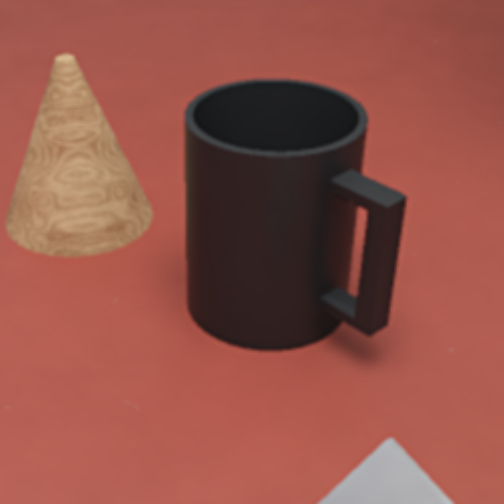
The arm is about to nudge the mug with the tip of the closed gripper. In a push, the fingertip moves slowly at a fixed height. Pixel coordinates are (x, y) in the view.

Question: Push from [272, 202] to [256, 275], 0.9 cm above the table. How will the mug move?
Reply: It slides, and turns counterclockwise by about 25° (seen from above).
